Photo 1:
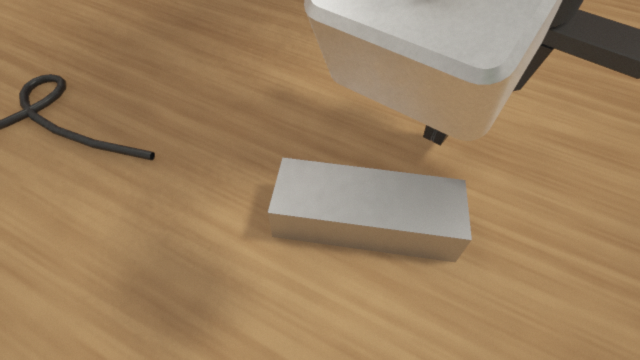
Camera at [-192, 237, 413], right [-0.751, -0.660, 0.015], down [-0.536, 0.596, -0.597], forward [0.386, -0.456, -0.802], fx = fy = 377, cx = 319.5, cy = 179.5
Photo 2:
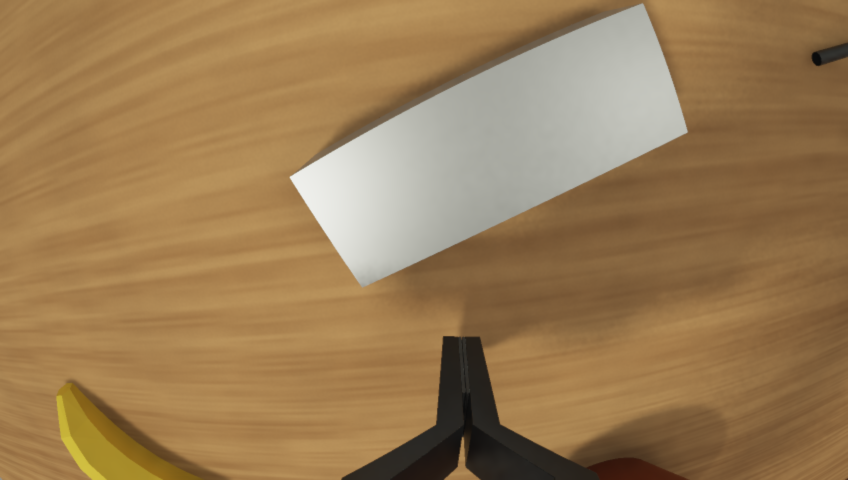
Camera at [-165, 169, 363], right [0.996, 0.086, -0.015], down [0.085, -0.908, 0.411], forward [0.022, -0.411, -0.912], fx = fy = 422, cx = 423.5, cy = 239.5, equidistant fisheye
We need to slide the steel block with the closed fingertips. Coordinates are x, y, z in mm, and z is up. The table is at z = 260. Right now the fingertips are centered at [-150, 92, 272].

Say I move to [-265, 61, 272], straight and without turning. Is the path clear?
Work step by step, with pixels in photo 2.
Path of the gripper's tip: [459, 361] to [134, 381]
Height above the table: 12 mm to 12 mm
Nothing is in the way.
Answer: Yes.

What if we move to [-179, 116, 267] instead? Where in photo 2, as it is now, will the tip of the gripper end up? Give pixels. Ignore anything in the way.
[359, 268]
